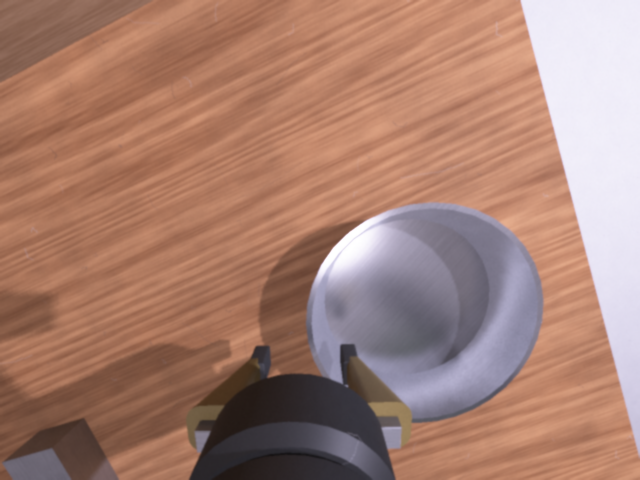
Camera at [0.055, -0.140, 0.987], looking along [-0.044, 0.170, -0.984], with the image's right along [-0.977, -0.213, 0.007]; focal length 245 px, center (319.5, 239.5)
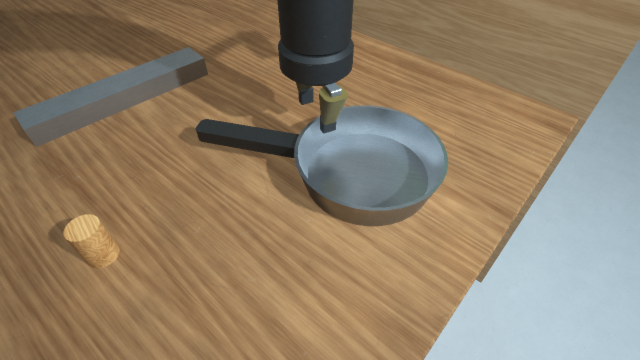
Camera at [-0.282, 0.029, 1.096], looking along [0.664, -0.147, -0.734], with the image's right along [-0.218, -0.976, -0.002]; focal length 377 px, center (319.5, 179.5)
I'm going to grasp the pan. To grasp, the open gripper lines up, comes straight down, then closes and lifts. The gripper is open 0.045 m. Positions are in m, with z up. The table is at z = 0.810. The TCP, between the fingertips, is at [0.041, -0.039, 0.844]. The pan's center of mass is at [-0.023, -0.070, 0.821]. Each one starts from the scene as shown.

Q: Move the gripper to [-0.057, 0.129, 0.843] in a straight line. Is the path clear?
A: No.

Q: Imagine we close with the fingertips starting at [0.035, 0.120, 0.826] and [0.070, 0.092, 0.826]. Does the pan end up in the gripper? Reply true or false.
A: false

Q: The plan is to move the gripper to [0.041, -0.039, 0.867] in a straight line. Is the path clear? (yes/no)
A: yes
